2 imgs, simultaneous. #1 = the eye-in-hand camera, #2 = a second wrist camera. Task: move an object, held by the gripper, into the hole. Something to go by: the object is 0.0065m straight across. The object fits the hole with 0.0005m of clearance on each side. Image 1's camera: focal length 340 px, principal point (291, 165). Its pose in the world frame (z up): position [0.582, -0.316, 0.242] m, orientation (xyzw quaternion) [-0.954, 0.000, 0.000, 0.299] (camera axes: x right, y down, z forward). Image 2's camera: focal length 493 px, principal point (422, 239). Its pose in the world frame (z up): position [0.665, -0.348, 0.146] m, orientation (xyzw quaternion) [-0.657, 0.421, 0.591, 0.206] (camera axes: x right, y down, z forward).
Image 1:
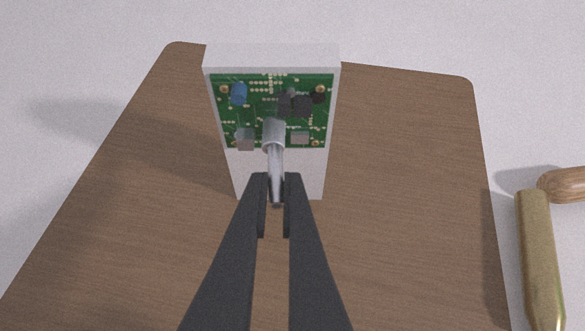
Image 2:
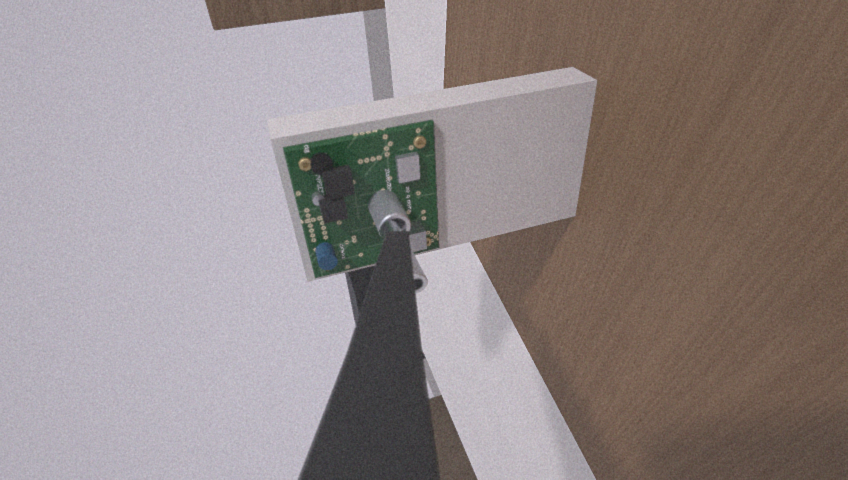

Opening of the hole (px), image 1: (273, 149)
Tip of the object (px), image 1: (274, 148)
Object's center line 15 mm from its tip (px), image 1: (275, 176)
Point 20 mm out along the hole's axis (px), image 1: (271, 187)
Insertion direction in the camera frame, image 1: [0.00, -0.82, 0.57]
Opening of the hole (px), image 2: (395, 228)
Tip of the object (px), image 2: (389, 229)
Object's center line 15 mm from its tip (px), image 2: (402, 255)
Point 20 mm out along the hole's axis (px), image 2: (413, 266)
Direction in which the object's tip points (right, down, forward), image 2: [-0.30, -0.52, 0.80]
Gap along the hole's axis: 1 mm
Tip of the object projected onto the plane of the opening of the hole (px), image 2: (388, 227)
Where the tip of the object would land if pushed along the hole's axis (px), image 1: (274, 146)

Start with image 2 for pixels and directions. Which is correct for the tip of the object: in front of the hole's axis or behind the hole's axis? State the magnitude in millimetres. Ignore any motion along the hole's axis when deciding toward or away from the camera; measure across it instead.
2 mm in front

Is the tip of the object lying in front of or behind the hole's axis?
In front

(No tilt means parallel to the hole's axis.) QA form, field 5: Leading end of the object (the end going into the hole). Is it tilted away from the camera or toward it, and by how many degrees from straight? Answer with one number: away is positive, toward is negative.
3°

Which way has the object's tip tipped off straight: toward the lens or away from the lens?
Away from the lens, by 3°.

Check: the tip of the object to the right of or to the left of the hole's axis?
Left

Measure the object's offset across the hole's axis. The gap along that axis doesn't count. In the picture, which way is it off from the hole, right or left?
left
